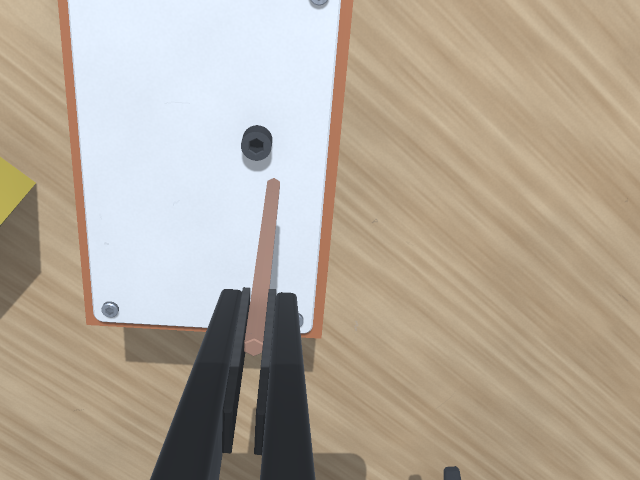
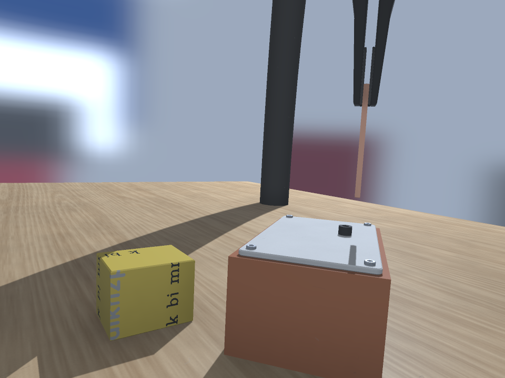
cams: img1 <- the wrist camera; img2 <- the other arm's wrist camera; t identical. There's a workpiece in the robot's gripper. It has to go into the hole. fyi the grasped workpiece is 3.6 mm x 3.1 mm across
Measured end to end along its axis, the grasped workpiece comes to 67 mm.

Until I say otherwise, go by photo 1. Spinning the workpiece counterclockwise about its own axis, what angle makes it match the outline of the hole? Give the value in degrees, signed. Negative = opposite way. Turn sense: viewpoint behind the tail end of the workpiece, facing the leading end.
0
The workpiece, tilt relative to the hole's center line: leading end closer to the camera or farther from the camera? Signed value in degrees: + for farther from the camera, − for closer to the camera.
0
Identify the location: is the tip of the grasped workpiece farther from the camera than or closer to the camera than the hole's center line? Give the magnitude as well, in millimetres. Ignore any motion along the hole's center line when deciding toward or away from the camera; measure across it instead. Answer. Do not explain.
1.8 mm farther
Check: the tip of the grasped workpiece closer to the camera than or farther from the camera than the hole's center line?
farther
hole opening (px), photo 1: [256, 146]
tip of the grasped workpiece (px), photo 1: [273, 184]
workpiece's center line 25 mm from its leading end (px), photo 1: [268, 231]
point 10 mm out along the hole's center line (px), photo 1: [253, 160]
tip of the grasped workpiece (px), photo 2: [357, 197]
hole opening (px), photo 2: [345, 225]
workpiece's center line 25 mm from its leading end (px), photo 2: [360, 155]
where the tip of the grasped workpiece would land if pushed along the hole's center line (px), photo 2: [354, 227]
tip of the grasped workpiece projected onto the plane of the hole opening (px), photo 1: [277, 156]
